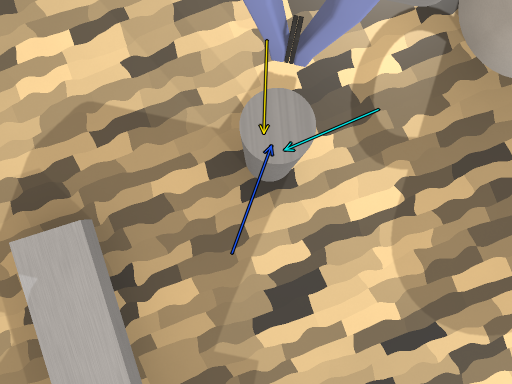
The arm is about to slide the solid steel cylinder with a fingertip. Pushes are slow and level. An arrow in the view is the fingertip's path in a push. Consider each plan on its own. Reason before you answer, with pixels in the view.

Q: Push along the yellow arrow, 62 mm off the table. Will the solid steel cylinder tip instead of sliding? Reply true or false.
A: Center of mass: [272, 145]
Path: [266, 40] to [263, 133]
The push is 62 mm up, and the edge of the base is 13 mm past the center of mass.
Tipping takes table friction over about 0.2, and most tables have more.
Answer: true

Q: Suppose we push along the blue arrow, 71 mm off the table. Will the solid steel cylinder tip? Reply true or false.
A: Center of mass: [272, 145]
Path: [232, 253] to [271, 146]
The push is 71 mm up, and the edge of the base is 13 mm past the center of mass.
Tipping takes table friction over about 0.2, and most tables have more.
Answer: true
